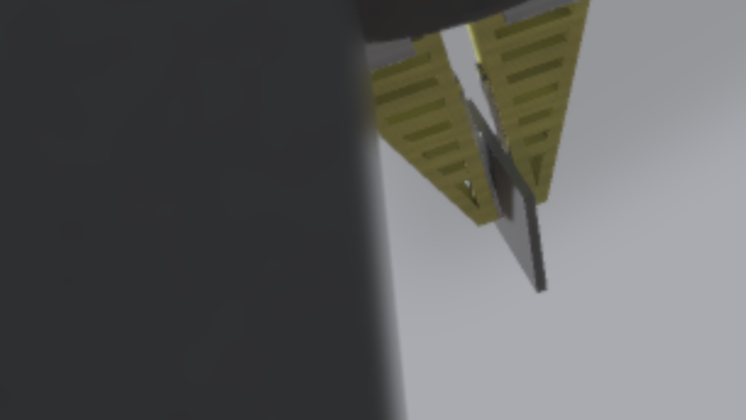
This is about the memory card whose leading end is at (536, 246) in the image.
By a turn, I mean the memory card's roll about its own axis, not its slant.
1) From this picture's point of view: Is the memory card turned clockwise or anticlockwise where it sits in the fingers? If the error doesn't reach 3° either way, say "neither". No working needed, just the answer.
clockwise
